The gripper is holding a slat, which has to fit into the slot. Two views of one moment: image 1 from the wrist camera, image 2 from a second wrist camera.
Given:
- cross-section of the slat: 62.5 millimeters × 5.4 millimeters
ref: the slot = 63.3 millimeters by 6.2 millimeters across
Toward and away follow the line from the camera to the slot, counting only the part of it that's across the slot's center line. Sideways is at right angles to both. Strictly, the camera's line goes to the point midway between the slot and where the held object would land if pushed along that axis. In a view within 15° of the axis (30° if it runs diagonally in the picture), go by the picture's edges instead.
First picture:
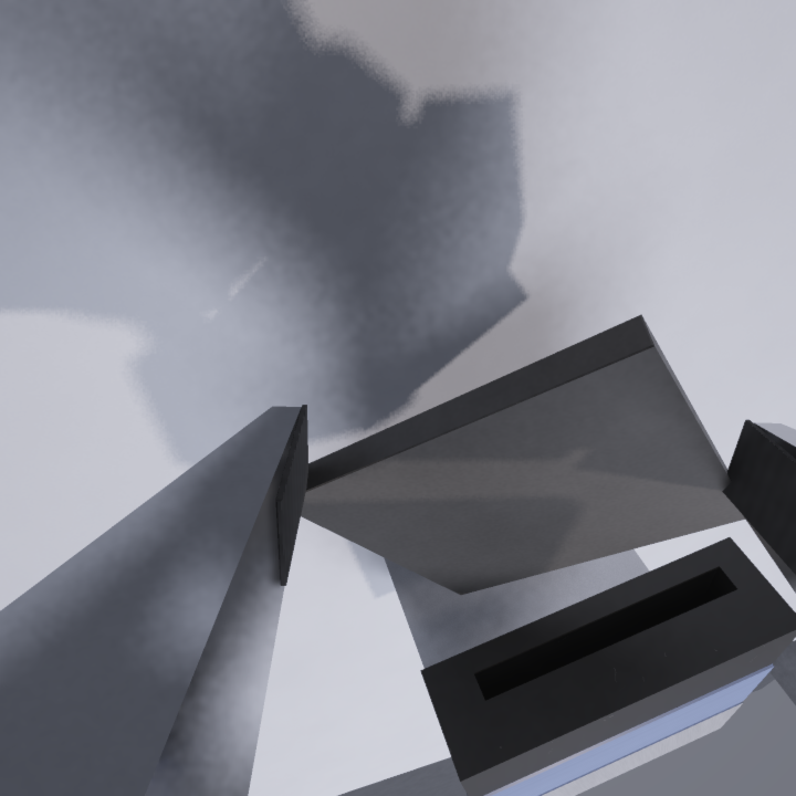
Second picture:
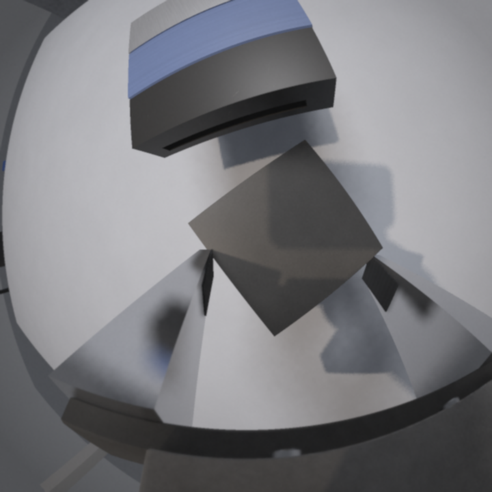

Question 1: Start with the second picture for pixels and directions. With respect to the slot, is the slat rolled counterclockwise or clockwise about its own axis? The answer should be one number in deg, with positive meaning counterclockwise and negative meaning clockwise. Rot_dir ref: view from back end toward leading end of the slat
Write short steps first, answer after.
Across its leading end, its midline runs from [189, 223] to [303, 141]
Matched to the slot, that would run from [197, 223] to [306, 133]
So it's rolled about 19° clockwise
Final answer: -19
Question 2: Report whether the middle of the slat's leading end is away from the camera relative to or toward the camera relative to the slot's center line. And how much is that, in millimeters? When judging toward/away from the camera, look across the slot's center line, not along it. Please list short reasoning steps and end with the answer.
The second picture: leading end at [248, 179], slot at [229, 124]
The first picture: leading end at [586, 549], slot at [606, 631]
Let g be the gap along the axis, d the offset away from the second picture's camera, and s the offset to the right in the second picture
s ≈ 3.0 mm
In the second picture it looks 24.4 mm out along the axis: 0.9 g + 0.44 d - 0.01 s = 24.4
In the first picture it looks 14.6 mm out along the axis: 0.36 g + 0.82 d - 0.44 s = 14.6
Solving: g = 22.5 mm, d = 9.5 mm
Final answer: Away, 9.5 mm
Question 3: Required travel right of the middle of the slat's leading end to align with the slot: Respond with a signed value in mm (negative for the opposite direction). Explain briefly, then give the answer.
Leading end at [248, 179], slot at [229, 124]
Gap along the axis ≈ 22.5 mm
Pushed straight in, it lands at [238, 131]
Its miss has a component of 7.1 px right
Scale that way ≈ 2.38 px/mm
Offset = 7.1 / 2.38 = 3.0 mm
Final answer: -3.0
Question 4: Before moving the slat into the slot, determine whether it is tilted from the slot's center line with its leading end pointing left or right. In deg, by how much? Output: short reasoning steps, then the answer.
Leading end at [248, 179]
50 mm back along its center line: [319, 273]
If it were straight, that would be at [270, 293]
The difference has a component of 50.1 px right
At about 2.3 px/mm, that's 50.1 / 2.3 = 21.8 mm
Its back end leans asin(21.8 / 50) = 26° that way, so its leading end points left
Final answer: Left, 26°
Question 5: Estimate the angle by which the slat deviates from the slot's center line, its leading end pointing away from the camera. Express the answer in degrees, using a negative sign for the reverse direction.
4
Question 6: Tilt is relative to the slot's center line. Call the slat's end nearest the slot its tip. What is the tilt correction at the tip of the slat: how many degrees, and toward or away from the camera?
4° toward the camera
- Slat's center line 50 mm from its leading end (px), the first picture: [466, 451]
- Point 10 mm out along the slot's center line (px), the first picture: [610, 614]
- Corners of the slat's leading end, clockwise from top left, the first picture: [459, 572], [740, 492], [752, 517], [461, 595]
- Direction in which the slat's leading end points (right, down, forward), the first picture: [0.59, 0.47, 0.65]
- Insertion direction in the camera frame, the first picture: [0.19, 0.66, 0.73]
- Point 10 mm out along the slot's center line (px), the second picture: [233, 146]
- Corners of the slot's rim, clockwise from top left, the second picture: [161, 148], [306, 99], [307, 106], [169, 150]
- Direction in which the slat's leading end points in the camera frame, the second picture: [-0.60, -0.80, 0.01]
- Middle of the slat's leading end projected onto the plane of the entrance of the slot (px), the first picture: [581, 593]
